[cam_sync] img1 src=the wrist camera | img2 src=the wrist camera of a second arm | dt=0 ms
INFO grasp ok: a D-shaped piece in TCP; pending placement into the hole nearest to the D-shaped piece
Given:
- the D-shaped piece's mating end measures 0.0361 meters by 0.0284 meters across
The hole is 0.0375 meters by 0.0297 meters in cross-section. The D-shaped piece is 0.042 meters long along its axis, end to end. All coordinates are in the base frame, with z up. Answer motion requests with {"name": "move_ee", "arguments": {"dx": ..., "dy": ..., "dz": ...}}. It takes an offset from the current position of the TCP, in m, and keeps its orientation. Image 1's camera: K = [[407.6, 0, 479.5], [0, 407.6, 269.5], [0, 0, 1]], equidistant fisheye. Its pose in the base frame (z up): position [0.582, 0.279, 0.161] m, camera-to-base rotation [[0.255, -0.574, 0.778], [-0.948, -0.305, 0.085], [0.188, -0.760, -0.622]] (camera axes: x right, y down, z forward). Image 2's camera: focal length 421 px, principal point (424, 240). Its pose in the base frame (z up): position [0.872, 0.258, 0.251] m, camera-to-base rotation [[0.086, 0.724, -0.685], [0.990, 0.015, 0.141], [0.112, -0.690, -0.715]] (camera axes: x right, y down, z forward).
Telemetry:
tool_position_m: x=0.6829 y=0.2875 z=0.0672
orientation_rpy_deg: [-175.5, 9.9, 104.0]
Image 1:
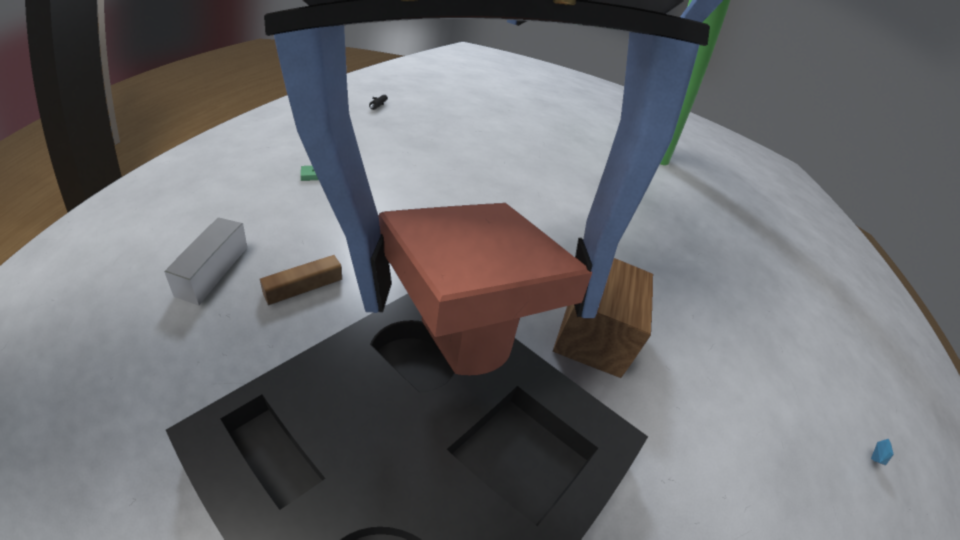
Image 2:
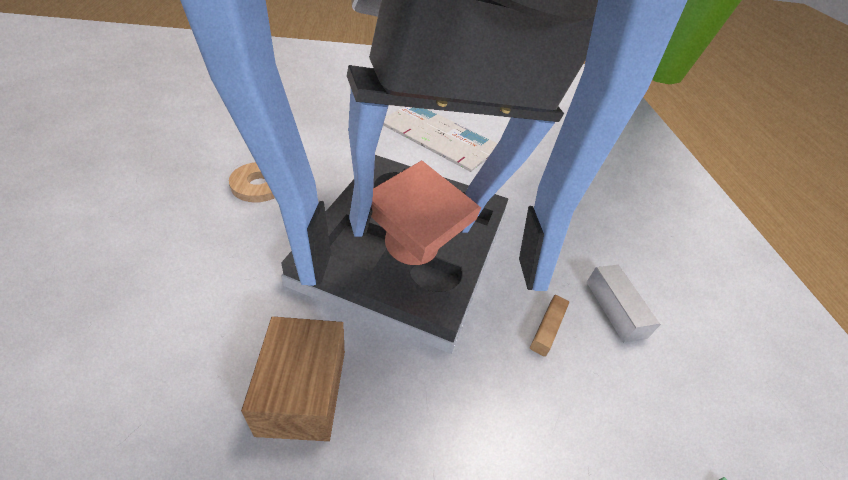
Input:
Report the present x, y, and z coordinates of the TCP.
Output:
x=0.6829 y=0.2875 z=0.0672

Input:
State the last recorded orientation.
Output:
[-175.5, 9.9, 104.0]
